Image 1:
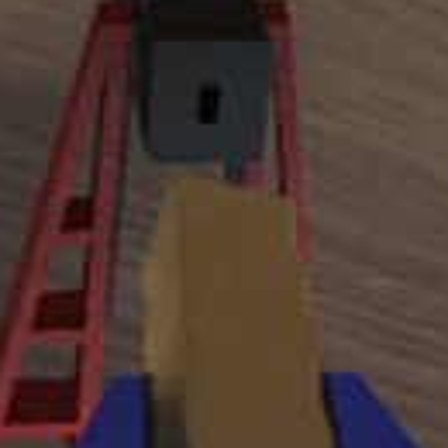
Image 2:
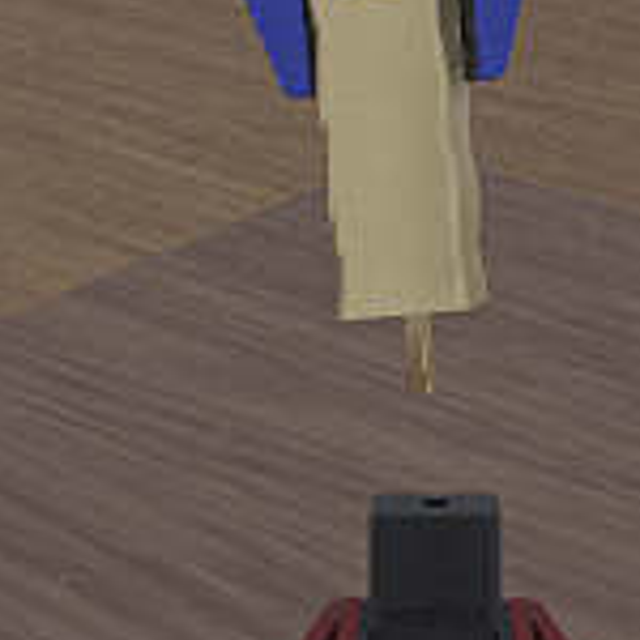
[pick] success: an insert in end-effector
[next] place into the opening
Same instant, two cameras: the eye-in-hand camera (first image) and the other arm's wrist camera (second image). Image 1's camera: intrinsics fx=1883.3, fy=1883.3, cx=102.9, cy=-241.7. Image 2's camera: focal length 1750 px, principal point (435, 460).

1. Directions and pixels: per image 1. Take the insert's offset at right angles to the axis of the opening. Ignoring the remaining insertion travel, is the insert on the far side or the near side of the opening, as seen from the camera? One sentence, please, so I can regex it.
It is on the far side.

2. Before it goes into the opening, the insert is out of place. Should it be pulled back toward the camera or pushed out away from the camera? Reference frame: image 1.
Pulled back

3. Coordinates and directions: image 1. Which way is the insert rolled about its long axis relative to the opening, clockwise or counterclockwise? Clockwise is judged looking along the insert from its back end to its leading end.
Clockwise

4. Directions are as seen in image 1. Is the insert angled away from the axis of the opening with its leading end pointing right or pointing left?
Right

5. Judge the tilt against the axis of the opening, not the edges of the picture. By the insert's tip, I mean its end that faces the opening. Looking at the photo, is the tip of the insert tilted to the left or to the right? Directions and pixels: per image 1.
To the right.
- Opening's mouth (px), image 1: (209, 103)
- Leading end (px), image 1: (213, 191)
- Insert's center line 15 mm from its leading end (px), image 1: (224, 305)
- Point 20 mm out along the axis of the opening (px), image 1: (246, 237)
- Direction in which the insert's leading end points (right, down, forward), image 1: [0.00, -0.39, 0.92]
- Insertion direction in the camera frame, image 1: [-0.10, -0.37, 0.92]
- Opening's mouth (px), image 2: (435, 503)
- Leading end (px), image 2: (424, 391)
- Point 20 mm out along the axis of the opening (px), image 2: (435, 268)
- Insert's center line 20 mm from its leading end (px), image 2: (400, 150)
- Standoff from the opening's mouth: 9.9 mm
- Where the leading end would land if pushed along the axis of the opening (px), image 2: (424, 507)
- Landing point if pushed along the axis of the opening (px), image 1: (197, 128)

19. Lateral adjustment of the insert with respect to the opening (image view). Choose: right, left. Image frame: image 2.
Right
